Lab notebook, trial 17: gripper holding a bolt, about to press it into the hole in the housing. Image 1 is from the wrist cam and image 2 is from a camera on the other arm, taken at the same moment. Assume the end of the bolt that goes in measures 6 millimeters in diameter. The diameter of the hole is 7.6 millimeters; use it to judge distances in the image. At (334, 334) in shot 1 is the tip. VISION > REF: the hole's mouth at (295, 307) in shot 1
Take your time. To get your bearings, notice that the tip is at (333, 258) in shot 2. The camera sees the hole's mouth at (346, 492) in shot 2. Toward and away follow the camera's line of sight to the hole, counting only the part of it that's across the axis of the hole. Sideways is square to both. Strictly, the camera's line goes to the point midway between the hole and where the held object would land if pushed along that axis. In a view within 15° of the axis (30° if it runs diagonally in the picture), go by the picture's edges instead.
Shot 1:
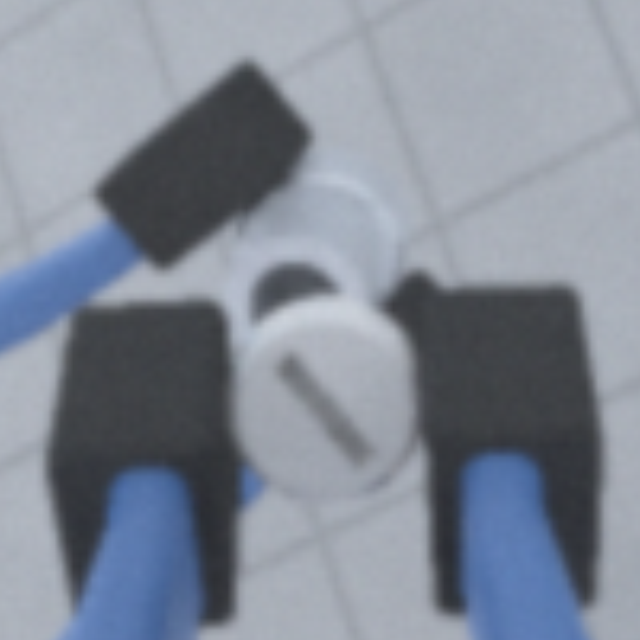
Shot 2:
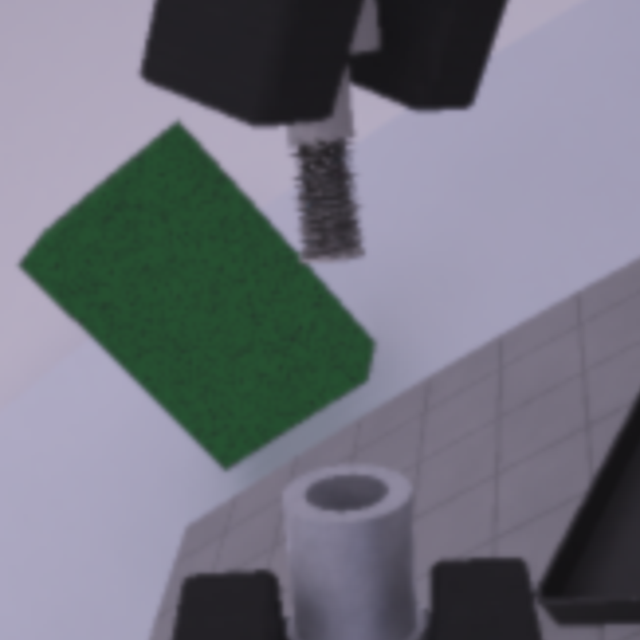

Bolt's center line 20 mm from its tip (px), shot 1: (326, 397)
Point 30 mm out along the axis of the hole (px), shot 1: (236, 447)
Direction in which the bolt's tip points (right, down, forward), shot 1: [-0.03, -0.33, 0.94]
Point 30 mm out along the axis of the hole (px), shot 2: (325, 162)
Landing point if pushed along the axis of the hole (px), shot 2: (346, 460)
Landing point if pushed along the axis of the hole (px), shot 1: (362, 254)
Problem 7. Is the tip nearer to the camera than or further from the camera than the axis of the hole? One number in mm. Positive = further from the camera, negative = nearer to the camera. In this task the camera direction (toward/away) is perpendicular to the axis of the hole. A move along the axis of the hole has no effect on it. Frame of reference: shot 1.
-6
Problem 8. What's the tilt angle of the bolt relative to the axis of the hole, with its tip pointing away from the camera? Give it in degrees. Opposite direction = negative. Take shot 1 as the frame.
9
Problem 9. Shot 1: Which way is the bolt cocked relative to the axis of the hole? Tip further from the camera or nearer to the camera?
Further
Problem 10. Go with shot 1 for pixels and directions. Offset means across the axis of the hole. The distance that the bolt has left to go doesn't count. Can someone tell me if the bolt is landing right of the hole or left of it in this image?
It's landing right of it.
